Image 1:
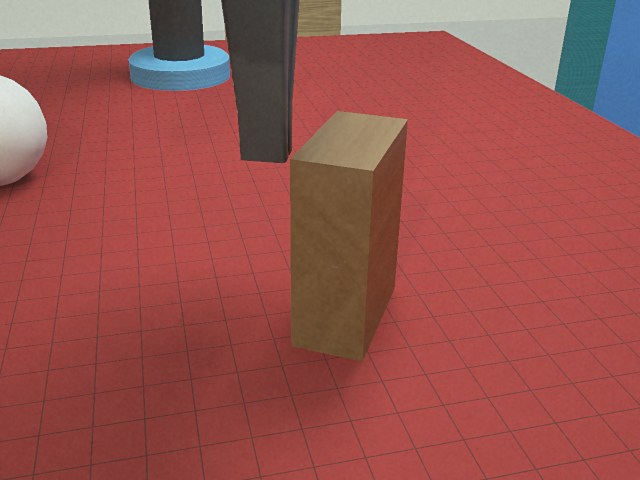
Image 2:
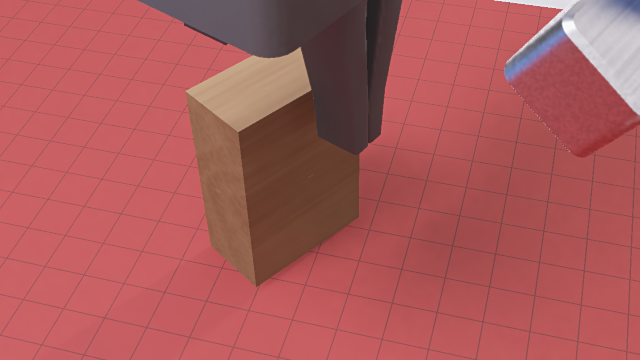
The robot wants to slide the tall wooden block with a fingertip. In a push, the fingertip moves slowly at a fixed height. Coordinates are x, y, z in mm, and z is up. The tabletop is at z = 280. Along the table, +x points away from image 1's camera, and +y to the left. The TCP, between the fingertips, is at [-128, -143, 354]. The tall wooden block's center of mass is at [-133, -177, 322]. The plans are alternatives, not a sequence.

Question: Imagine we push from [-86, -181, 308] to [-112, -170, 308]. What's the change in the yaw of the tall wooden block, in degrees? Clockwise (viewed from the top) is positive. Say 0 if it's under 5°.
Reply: -18

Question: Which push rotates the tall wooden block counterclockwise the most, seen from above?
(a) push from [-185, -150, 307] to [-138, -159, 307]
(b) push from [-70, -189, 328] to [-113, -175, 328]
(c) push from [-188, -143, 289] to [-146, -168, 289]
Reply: (b)
